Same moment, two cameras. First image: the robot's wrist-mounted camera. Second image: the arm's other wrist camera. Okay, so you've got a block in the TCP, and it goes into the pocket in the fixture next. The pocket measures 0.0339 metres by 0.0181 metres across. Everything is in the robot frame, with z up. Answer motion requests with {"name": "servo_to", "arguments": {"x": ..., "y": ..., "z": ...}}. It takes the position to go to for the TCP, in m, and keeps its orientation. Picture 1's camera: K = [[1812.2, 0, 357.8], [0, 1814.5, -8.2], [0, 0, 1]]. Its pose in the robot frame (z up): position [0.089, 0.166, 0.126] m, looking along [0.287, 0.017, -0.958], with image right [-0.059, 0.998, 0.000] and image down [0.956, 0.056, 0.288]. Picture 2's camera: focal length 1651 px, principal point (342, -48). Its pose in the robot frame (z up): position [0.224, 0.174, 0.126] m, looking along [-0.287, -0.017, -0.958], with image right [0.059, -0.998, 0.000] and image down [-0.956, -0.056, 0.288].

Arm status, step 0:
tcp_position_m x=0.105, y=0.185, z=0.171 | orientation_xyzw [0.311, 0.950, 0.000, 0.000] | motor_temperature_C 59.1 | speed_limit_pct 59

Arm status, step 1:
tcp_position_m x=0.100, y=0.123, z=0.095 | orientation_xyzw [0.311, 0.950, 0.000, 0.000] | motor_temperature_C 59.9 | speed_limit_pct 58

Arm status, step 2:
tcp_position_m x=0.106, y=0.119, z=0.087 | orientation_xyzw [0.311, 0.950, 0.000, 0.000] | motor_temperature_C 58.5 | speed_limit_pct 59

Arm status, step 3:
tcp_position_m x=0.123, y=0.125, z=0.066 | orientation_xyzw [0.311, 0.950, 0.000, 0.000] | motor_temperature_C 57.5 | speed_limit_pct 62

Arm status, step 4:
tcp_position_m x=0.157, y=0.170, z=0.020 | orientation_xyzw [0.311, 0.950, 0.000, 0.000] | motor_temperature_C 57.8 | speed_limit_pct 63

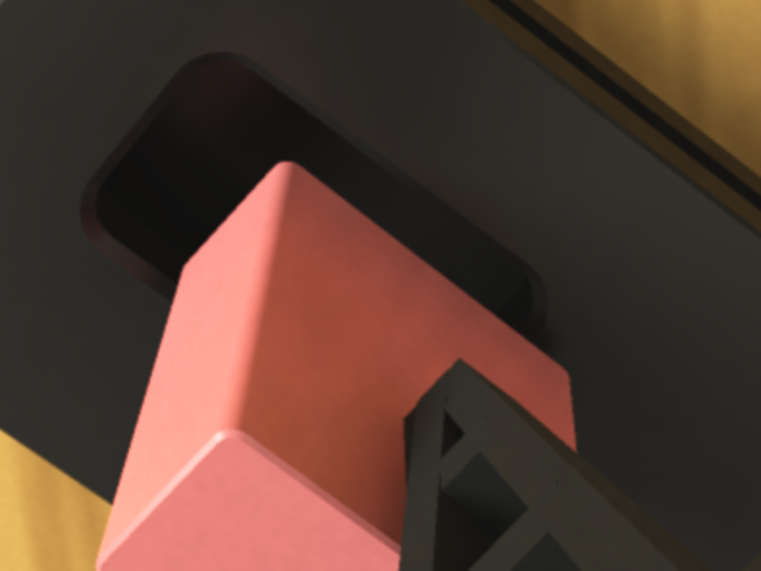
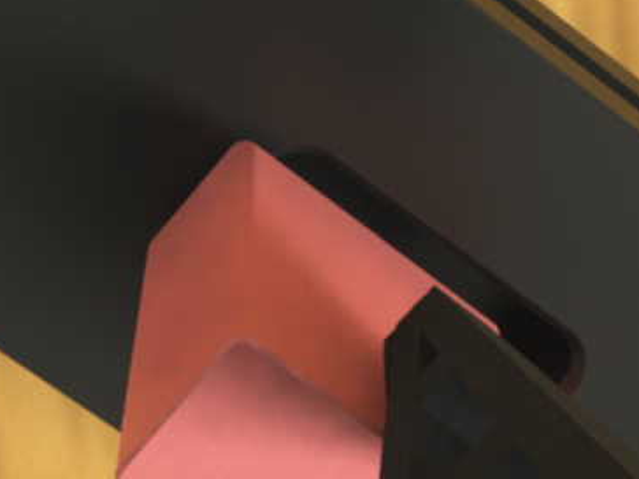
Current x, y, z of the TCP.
x=0.157, y=0.170, z=0.020
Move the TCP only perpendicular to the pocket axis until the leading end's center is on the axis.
{"name": "servo_to", "arguments": {"x": 0.153, "y": 0.165, "z": 0.020}}
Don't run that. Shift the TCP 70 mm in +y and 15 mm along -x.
{"name": "servo_to", "arguments": {"x": 0.142, "y": 0.240, "z": 0.020}}
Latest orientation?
[0.311, 0.950, 0.000, 0.000]
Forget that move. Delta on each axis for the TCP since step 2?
x=0.051, y=0.051, z=-0.067
